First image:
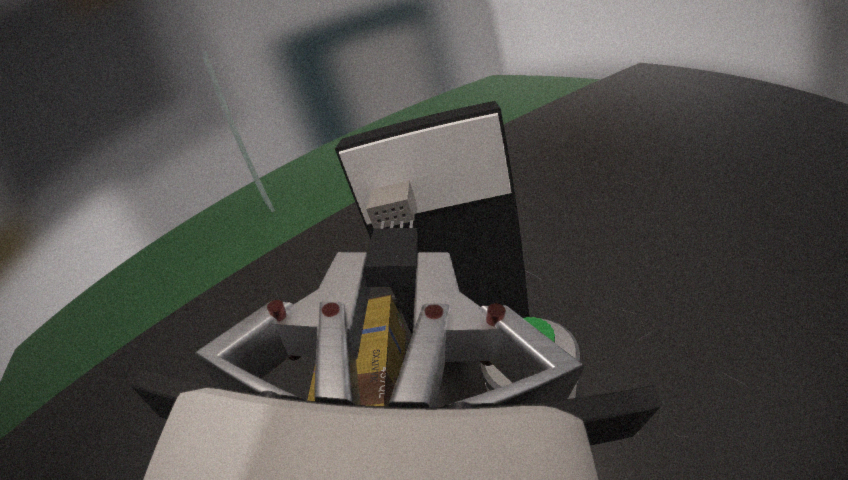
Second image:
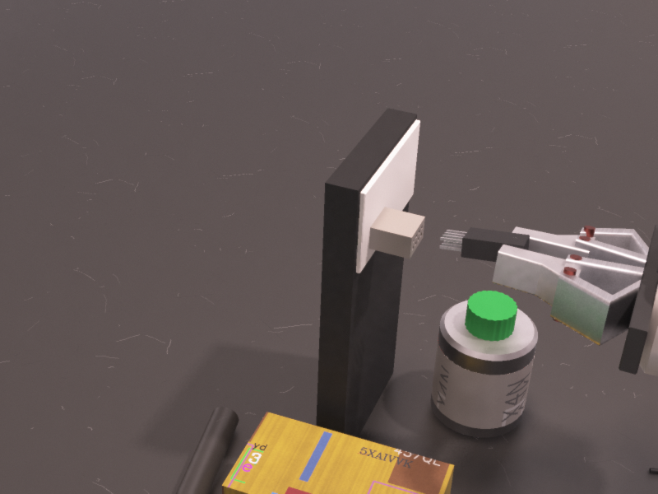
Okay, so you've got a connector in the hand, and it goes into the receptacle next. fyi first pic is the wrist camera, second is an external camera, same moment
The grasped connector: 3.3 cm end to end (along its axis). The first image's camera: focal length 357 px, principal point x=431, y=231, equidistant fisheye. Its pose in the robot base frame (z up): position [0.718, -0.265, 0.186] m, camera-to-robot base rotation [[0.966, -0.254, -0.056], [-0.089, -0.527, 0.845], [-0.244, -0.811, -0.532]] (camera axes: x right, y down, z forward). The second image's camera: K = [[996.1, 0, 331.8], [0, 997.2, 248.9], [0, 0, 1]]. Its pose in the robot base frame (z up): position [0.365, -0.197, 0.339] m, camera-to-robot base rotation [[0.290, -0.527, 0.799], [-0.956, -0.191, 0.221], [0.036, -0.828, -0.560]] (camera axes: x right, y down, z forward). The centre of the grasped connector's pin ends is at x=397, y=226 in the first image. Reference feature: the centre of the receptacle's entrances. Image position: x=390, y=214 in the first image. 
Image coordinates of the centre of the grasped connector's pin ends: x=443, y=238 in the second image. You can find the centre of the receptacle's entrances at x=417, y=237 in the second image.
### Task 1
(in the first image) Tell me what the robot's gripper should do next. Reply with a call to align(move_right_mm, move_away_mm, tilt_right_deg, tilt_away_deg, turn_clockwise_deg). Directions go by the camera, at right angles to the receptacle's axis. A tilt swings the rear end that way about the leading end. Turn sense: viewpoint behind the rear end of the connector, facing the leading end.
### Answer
align(-3.6, 1.5, 0, 6, -14)
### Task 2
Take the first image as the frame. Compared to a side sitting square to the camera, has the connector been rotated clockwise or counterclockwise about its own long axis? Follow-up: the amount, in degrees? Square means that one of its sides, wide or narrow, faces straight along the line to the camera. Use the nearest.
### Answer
10 degrees counterclockwise
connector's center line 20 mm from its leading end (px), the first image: x=393, y=253
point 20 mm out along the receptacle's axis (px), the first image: x=384, y=243
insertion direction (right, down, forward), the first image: [0.00, -0.55, 0.84]
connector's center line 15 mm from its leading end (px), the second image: x=480, y=243
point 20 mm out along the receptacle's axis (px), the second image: x=465, y=249
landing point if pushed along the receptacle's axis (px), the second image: x=420, y=233
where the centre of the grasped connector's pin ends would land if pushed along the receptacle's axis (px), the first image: x=399, y=213
